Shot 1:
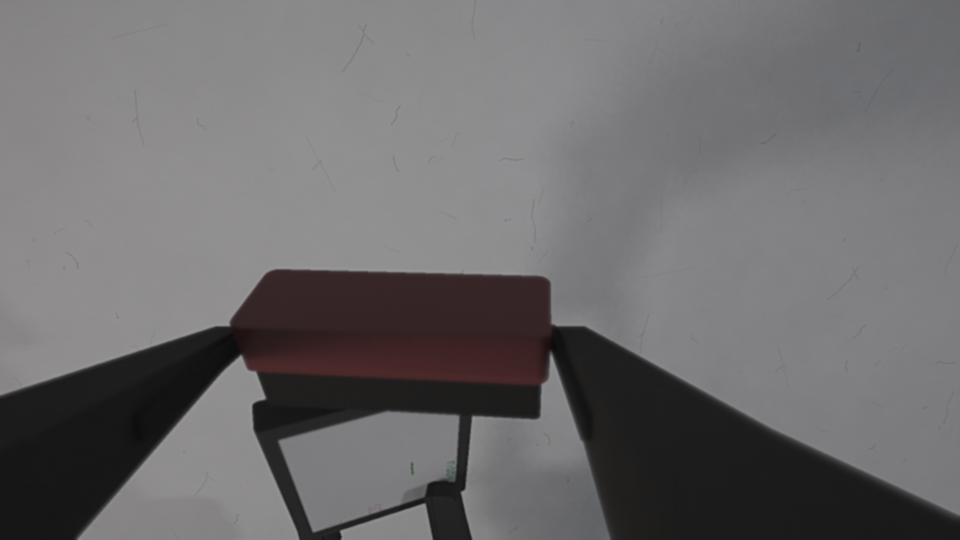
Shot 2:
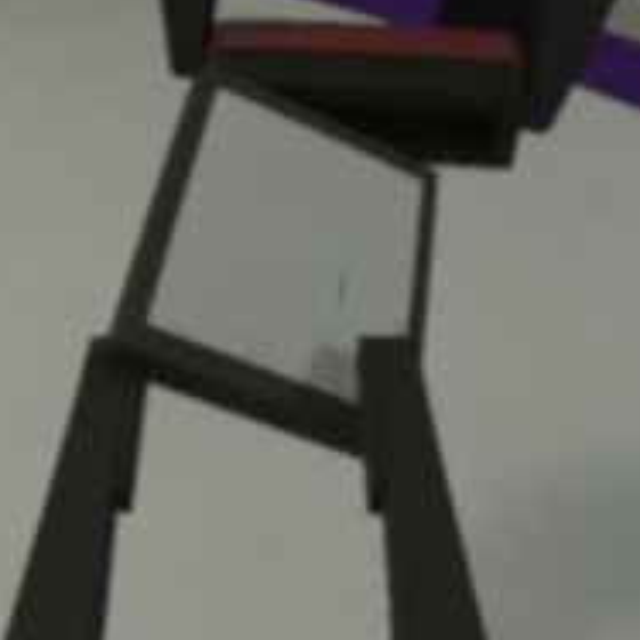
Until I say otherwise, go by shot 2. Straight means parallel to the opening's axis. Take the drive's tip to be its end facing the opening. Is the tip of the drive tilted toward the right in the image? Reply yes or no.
yes
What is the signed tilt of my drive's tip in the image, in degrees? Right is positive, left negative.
7°
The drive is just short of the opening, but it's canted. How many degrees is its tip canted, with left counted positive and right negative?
-7°
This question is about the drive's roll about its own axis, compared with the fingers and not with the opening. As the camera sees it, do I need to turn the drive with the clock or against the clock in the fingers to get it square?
against
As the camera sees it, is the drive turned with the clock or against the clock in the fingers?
with
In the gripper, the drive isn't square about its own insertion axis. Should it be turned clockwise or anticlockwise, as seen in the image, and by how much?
anticlockwise, 25°
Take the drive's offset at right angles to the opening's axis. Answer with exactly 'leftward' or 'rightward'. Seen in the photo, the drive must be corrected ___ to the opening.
rightward
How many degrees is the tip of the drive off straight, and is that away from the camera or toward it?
9°, toward the camera
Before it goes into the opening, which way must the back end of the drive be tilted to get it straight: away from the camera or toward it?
The back end must be tilted 9° toward the camera.
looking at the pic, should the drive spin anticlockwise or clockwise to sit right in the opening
anticlockwise
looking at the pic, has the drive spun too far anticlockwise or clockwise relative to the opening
clockwise
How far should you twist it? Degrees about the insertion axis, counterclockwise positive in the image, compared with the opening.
+26
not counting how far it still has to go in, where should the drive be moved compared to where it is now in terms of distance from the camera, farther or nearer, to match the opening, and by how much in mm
farther, 0.6 mm
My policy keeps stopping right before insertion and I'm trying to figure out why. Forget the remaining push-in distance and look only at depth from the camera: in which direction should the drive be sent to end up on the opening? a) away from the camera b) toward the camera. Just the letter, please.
a
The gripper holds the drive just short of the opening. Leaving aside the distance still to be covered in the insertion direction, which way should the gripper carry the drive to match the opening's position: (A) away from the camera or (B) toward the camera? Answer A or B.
A
